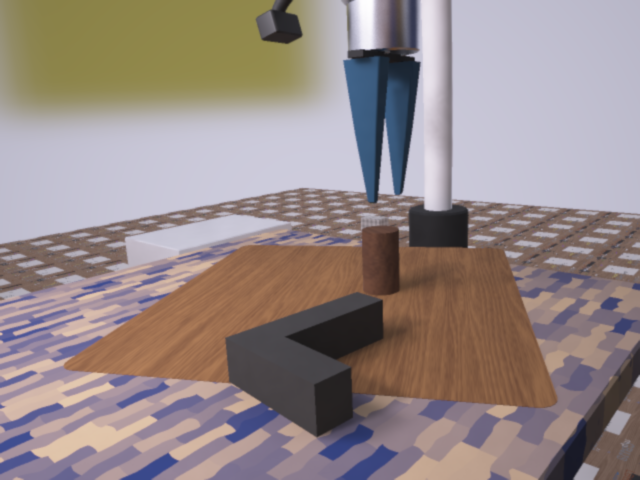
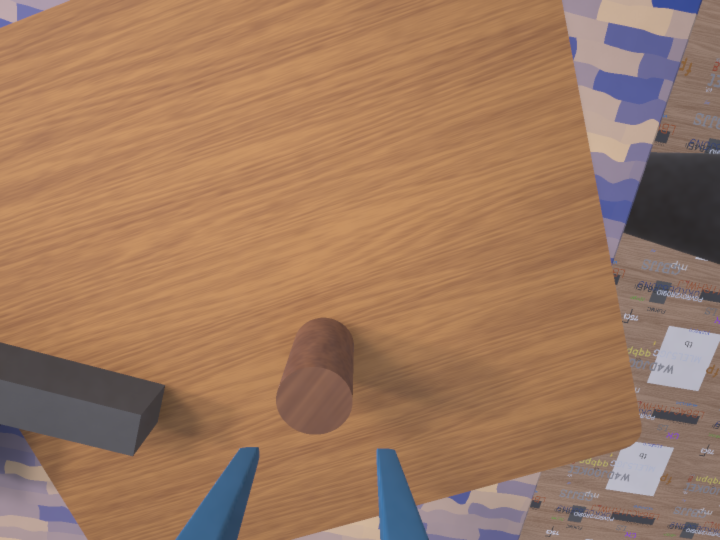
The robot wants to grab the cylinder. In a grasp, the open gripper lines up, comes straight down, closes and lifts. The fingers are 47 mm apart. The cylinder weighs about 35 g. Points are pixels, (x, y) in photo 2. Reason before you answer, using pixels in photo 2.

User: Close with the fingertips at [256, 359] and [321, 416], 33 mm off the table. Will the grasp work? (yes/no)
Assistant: Way in: clear.
The fingers overlap it by 27 mm from their tips.
They meet a corner or a slope.
That's too steep for friction to hold.
Answer: no
